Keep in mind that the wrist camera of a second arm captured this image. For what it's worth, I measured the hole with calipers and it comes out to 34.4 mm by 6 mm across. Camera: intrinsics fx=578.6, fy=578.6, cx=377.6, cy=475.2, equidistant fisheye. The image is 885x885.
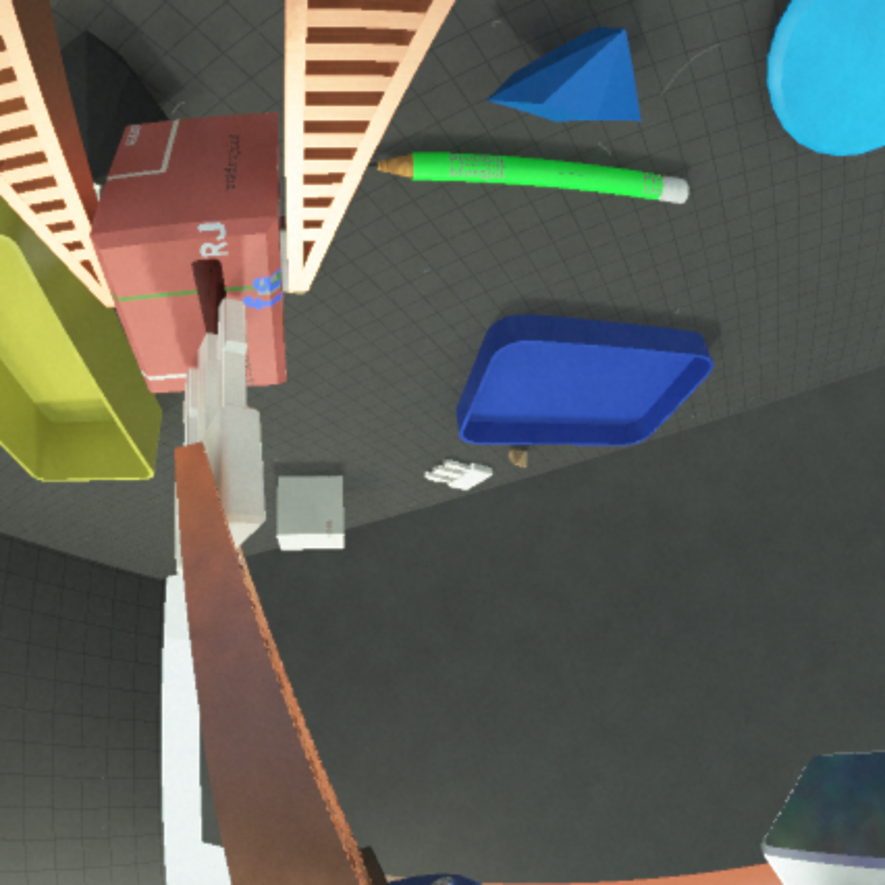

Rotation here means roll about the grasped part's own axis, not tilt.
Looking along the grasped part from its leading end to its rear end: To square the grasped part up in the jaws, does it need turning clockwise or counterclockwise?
clockwise
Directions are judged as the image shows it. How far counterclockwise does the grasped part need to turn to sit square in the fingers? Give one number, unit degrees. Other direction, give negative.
25.6
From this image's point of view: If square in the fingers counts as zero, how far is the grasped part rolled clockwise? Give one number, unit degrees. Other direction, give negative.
25.6
